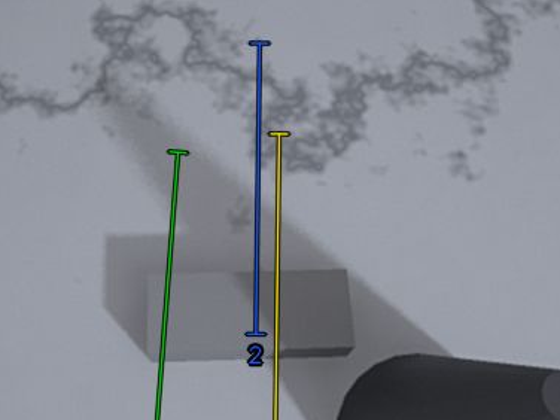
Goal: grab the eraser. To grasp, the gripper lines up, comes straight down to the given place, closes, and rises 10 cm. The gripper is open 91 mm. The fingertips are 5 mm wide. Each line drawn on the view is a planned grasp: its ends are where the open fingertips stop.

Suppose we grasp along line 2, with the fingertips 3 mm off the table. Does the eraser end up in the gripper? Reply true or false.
false
